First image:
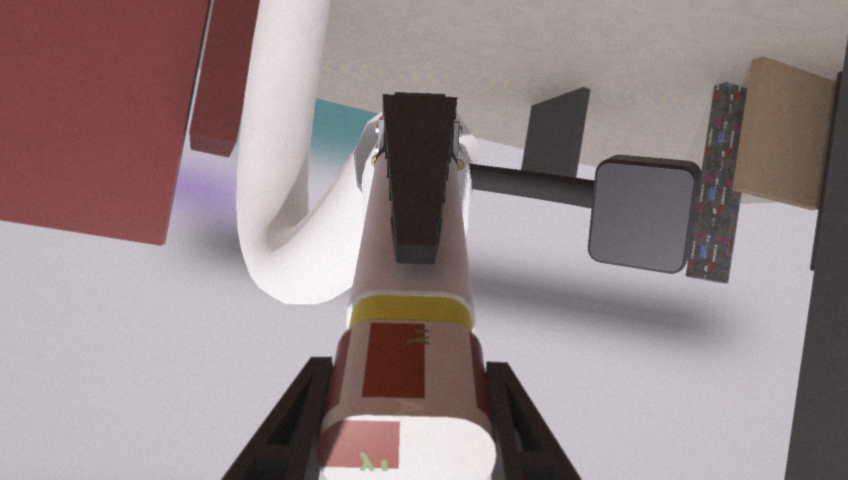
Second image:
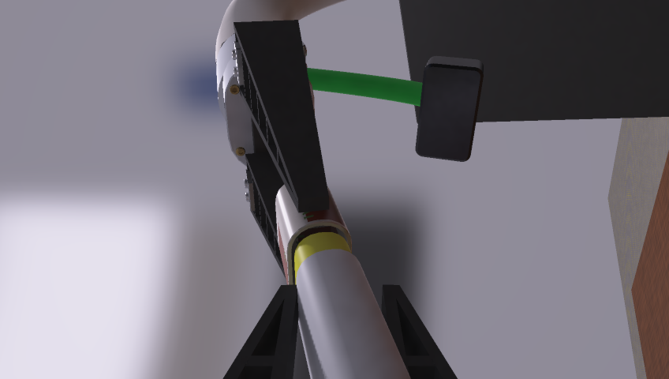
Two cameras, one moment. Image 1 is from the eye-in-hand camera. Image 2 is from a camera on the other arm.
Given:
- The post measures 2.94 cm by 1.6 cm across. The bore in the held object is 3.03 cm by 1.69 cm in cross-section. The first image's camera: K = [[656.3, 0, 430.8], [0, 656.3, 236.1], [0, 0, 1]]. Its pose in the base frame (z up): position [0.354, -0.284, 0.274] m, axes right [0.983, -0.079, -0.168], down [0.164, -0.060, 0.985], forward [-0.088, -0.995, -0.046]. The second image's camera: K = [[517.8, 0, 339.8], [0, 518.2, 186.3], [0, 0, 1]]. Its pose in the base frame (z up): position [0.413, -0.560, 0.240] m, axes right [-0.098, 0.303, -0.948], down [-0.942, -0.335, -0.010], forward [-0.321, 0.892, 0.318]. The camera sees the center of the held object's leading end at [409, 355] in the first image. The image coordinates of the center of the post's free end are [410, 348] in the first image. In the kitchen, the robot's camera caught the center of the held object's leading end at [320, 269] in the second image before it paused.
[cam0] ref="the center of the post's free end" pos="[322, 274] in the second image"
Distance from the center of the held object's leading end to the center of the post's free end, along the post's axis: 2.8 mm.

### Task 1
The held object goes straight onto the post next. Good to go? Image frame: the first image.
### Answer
Yes. It's lined up and straight, so slide it straight on.
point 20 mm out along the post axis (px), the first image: [408, 408]
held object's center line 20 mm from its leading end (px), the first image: [407, 418]
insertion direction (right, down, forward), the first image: [-0.01, -0.46, 0.89]
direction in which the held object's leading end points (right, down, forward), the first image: [-0.01, -0.46, 0.89]
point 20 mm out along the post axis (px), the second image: [310, 238]
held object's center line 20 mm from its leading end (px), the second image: [309, 234]
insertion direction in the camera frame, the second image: [0.22, 0.44, -0.87]
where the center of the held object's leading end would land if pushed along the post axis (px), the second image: [322, 274]
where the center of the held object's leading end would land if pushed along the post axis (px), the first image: [410, 348]
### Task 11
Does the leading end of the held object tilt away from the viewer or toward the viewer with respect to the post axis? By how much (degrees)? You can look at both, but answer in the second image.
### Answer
0°
